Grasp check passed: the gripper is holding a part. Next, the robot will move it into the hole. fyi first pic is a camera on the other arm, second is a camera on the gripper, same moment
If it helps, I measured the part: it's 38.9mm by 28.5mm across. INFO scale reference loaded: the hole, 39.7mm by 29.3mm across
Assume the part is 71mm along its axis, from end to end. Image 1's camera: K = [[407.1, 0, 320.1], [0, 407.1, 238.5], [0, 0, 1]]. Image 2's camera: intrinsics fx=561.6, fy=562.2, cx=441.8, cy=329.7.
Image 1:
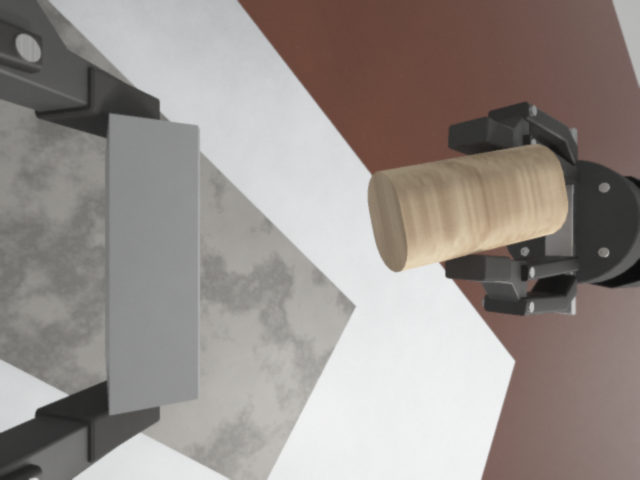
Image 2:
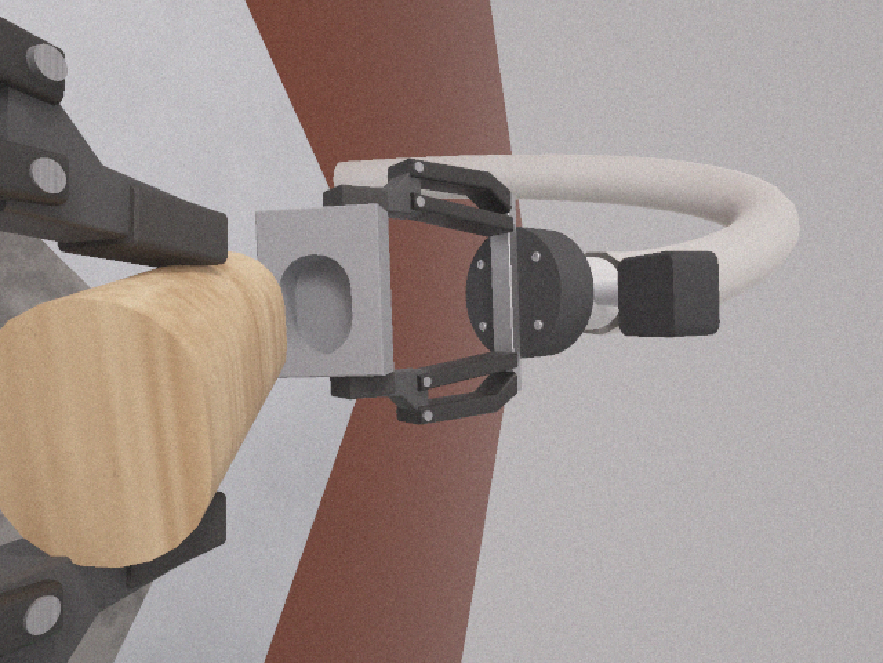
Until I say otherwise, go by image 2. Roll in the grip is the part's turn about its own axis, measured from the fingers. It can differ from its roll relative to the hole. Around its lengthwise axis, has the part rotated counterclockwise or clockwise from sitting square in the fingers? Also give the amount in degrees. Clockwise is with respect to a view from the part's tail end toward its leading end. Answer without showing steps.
counterclockwise, 1°
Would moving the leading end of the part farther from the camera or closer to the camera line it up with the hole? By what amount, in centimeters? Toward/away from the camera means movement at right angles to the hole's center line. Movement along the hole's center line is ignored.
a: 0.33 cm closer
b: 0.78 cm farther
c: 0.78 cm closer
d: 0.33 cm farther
d
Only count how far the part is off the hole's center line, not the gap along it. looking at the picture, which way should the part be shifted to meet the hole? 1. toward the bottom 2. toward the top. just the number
2
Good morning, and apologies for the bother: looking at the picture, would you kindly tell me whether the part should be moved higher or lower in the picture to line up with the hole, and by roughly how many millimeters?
Higher, by 6.8 mm
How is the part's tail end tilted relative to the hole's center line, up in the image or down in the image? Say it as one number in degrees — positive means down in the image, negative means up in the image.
11
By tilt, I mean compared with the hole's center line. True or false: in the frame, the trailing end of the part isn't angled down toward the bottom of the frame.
False
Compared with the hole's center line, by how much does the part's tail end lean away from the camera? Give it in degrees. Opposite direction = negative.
-14
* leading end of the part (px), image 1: x=385, y=222
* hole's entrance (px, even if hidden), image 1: x=181, y=241
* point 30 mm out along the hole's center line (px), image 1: x=274, y=241
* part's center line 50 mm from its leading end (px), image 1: x=495, y=199
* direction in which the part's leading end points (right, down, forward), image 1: [-0.94, 0.20, -0.26]
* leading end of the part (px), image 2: x=229, y=326
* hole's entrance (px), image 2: x=315, y=305
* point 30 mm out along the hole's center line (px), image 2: x=284, y=303
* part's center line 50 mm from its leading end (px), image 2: x=156, y=389
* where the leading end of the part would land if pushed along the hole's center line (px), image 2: x=323, y=322
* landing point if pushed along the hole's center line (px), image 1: x=182, y=217
